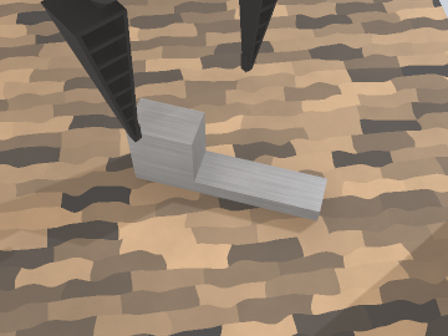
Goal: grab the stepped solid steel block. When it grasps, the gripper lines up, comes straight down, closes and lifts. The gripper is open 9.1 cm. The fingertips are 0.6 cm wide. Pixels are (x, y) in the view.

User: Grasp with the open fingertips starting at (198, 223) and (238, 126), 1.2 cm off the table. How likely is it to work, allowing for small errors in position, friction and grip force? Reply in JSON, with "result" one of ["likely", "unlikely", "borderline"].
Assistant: {"result": "borderline"}
